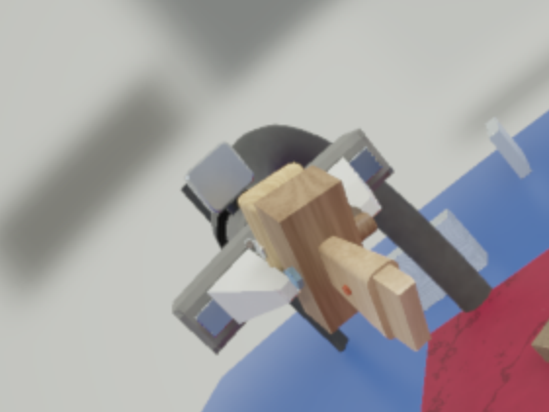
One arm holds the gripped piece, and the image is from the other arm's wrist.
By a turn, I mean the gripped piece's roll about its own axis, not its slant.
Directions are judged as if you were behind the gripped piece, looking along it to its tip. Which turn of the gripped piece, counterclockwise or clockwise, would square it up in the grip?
clockwise

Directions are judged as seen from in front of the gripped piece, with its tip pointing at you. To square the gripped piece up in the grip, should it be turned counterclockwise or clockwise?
counterclockwise

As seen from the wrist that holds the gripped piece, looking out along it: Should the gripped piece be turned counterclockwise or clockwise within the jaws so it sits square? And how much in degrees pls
12.3° clockwise
